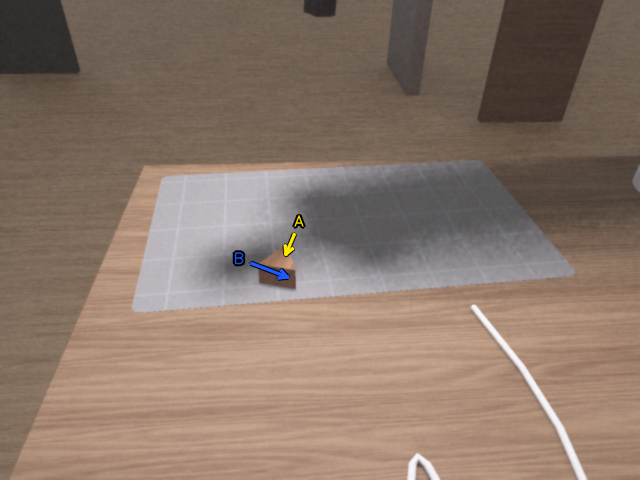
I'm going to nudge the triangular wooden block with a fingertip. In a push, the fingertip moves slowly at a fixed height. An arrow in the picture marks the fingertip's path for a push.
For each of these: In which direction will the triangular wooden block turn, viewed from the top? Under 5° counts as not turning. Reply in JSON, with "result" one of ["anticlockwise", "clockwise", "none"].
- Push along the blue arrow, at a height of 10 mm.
{"result": "anticlockwise"}
